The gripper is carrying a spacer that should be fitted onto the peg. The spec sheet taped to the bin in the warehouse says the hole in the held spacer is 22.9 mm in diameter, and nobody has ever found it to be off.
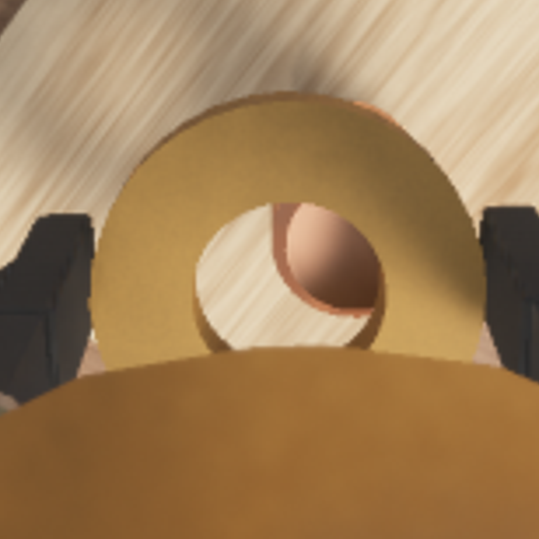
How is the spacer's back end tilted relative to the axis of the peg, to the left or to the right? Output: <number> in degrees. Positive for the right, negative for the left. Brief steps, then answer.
Leading end at (288, 276)
10 mm back along its center line: (289, 302)
If it were straight, that would be at (288, 311)
The difference has a component of 1.9 px to the right
At about 8.62 px/mm, that's 1.9 / 8.62 = 0.2 mm
Its back end leans asin(0.2 / 10) = 1° that way, so its leading end points to the left
=> 1

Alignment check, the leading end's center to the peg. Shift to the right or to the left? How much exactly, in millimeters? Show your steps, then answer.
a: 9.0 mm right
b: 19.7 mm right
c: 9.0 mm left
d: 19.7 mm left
Leading end at (288, 276), peg at (356, 245)
Gap along the axis ≈ 6.0 mm
Pushed straight on, it lands at (288, 257)
Its miss has a component of 69.5 px to the left
Scale that way ≈ 7.75 px/mm
Offset = 69.5 / 7.75 = 9.0 mm
=> a

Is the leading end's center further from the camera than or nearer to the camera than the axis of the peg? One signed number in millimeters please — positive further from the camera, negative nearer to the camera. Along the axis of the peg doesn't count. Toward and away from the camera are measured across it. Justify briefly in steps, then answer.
Leading end at (288, 276), peg at (356, 245)
Gap along the axis ≈ 6.0 mm
Pushed straight on, it lands at (288, 257)
Its miss has a component of 5.2 px further from the camera
Scale that way ≈ 7.19 px/mm
Offset = 5.2 / 7.19 = 0.7 mm
=> 0.7

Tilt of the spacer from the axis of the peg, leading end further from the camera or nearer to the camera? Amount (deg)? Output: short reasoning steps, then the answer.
Leading end at (288, 276)
10 mm back along its center line: (289, 302)
If it were straight, that would be at (288, 311)
The difference has a component of 8.8 px nearer to the camera
At about 7.89 px/mm, that's 8.8 / 7.89 = 1.1 mm
Its back end leans asin(1.1 / 10) = 6° that way, so its leading end points further from the camera
=> 6° further
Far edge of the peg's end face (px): (361, 310)
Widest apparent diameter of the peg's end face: 141 px
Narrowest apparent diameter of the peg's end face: 130 px
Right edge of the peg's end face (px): (427, 239)
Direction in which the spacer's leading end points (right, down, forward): [-0.05, -0.17, 0.98]
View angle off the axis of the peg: 23°
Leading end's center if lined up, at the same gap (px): (359, 264)
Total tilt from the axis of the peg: 7°
